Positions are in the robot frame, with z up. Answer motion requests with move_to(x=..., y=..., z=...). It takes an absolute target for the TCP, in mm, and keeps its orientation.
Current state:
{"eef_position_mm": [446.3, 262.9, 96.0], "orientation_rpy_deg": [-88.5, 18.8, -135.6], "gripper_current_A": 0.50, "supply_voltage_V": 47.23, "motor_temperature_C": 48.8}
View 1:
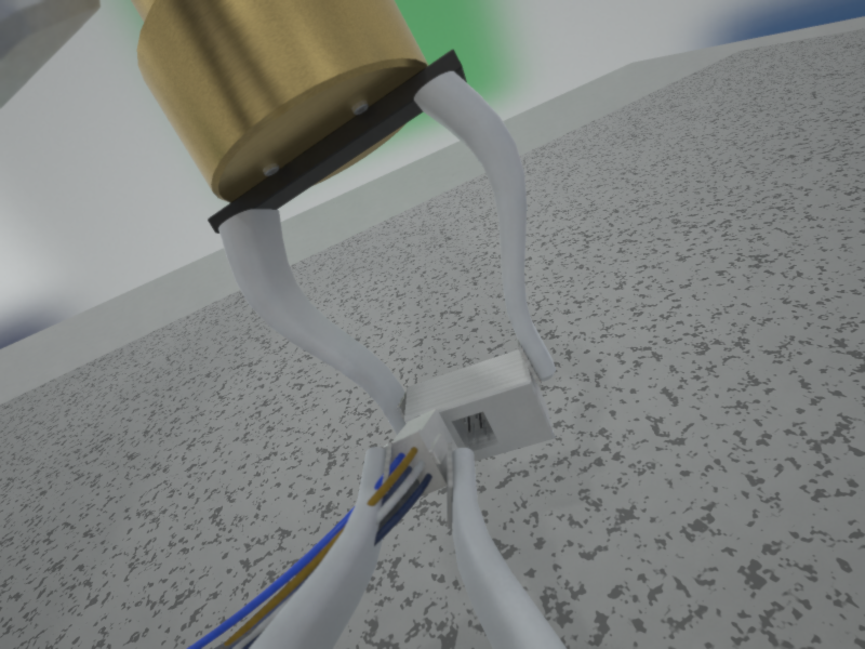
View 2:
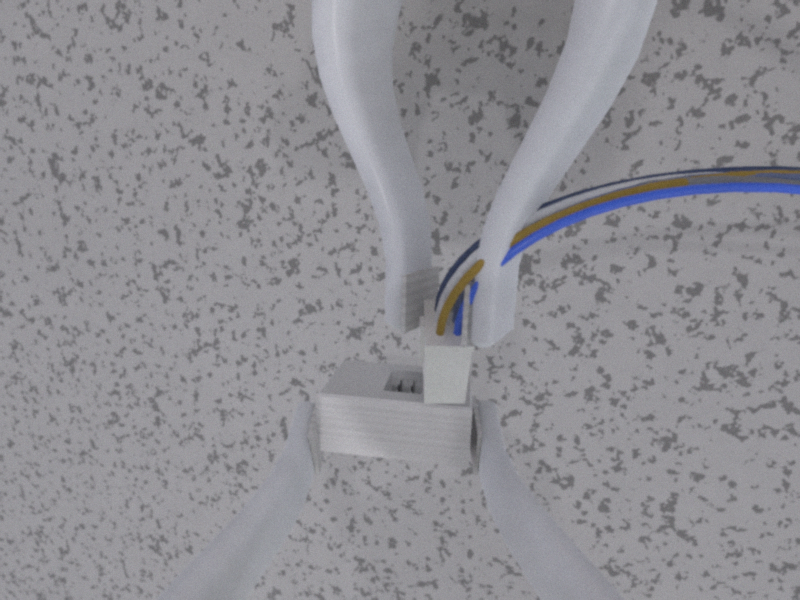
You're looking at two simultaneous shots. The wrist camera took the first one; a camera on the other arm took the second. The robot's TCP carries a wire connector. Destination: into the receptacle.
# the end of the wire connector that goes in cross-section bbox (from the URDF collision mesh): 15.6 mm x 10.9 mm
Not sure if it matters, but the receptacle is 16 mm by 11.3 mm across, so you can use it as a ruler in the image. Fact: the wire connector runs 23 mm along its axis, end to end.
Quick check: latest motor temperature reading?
48.8 C
